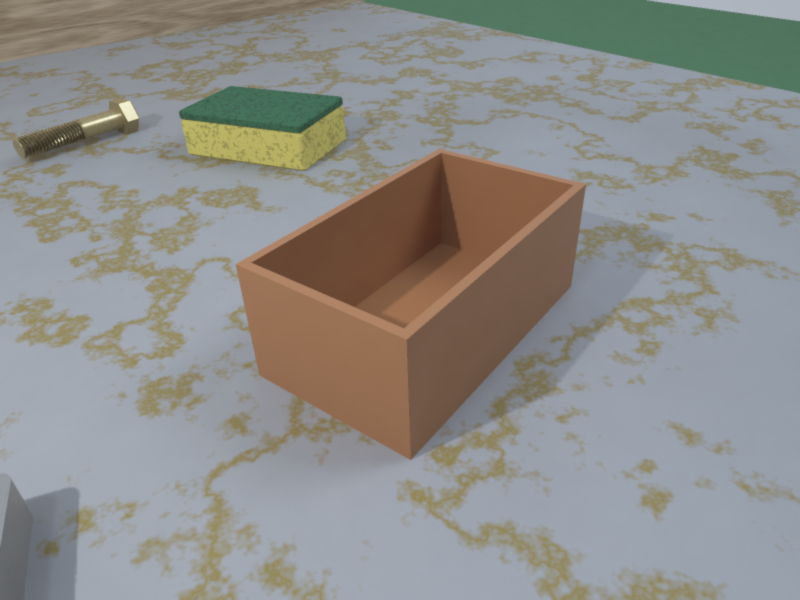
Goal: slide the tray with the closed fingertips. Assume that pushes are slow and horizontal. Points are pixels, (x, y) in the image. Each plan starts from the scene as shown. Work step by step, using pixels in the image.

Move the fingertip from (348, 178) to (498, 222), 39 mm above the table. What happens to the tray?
Center of mass: (427, 288)
Looking along the push, its line passes 40 mm left of the center of mass.
Pushing on the left turns it clockwise.
Answer: It slides, and turns clockwise by about 35° (seen from above).

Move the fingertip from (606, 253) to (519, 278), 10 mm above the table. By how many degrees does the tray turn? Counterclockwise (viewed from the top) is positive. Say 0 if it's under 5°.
Center of mass: (427, 288)
Looking along the push, its line passes 3 mm right of the center of mass.
That leaves almost no lever to turn it.
Answer: 0

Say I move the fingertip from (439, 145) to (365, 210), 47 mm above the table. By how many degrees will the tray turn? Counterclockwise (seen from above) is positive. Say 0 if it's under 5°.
Center of mass: (427, 288)
Looking along the push, its line passes 35 mm right of the center of mass.
The fingertip meets that side 79° from head-on, so it slides along it, and the force ends up near the center of mass.
Answer: 0
